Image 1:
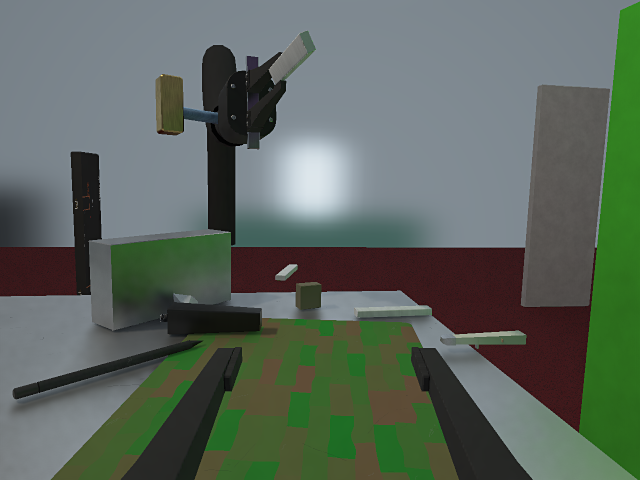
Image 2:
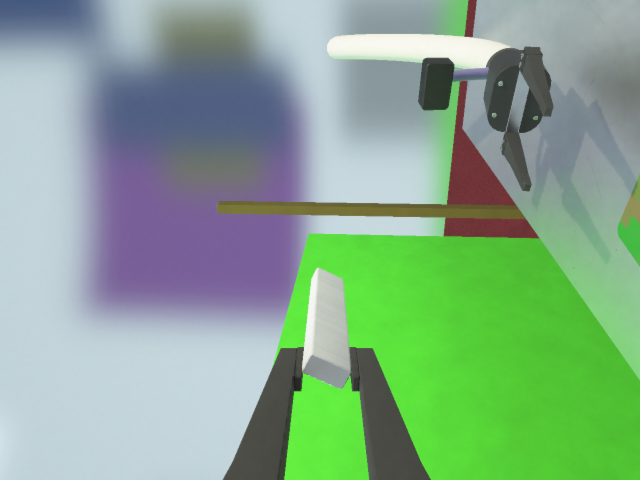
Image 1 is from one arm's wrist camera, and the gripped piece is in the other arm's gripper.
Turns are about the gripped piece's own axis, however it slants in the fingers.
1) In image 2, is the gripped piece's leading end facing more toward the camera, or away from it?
Away
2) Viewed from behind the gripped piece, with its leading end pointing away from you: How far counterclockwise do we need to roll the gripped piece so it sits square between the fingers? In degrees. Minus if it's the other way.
26
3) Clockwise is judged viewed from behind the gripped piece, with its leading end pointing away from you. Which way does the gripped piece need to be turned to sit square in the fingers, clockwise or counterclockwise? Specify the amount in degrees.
Counterclockwise, 26 degrees
